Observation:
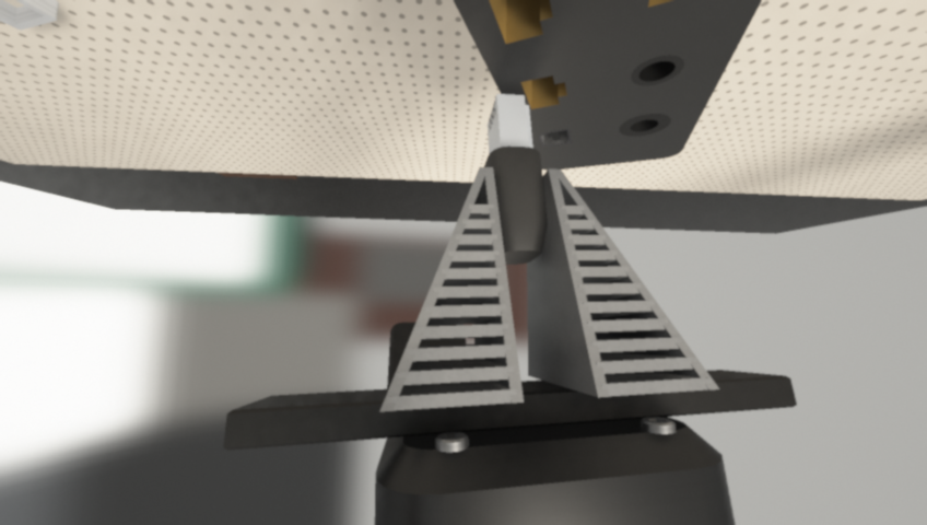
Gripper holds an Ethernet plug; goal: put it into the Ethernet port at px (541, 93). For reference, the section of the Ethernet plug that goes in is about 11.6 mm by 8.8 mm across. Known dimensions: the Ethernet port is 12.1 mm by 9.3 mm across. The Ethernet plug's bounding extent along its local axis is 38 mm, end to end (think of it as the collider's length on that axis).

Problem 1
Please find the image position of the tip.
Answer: (504,110)

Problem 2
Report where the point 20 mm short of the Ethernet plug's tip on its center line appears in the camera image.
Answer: (510,183)

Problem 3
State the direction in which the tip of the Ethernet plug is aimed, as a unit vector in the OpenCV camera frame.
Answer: [-0.04, -0.97, 0.22]

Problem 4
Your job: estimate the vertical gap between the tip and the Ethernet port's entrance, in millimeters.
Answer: 2.0

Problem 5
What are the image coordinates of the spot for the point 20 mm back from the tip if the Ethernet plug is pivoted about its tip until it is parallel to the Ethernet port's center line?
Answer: (502,188)

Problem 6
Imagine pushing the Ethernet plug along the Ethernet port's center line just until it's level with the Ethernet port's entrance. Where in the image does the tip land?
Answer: (504,102)

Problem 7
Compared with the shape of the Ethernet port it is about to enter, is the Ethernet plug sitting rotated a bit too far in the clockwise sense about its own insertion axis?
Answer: Yes

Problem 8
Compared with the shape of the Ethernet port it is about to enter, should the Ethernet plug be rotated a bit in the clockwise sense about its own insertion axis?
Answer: No

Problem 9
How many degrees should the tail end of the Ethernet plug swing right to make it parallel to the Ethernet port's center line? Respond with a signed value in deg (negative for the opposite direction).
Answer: -5

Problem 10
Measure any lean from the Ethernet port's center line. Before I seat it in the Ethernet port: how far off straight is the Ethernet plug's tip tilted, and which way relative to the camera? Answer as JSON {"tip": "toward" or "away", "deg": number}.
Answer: {"tip": "away", "deg": 7}

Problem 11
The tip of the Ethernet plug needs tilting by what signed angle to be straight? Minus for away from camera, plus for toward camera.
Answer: +7°

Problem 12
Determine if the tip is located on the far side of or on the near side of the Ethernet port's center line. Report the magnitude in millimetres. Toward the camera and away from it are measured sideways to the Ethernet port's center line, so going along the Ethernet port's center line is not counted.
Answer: 2.6 mm to the far side

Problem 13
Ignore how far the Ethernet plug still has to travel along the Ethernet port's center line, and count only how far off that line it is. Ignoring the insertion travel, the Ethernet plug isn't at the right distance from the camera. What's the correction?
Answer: Bring it closer to the camera.
